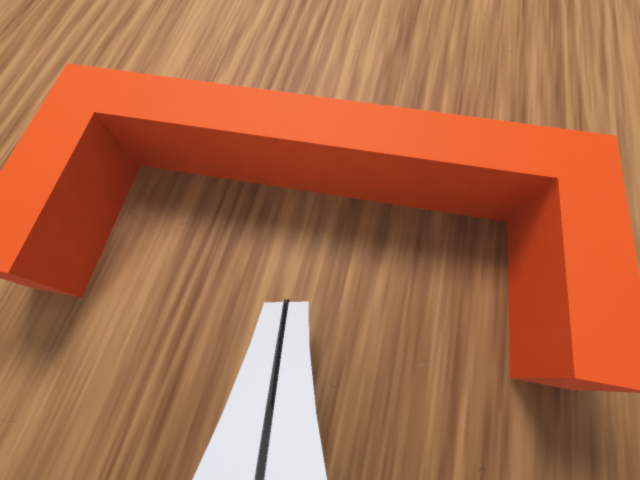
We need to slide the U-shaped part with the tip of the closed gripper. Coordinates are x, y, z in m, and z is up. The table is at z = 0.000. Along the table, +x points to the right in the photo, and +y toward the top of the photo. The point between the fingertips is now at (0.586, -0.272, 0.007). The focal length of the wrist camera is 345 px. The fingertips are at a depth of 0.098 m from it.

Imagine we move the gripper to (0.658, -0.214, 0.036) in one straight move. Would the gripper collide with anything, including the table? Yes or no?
Yes
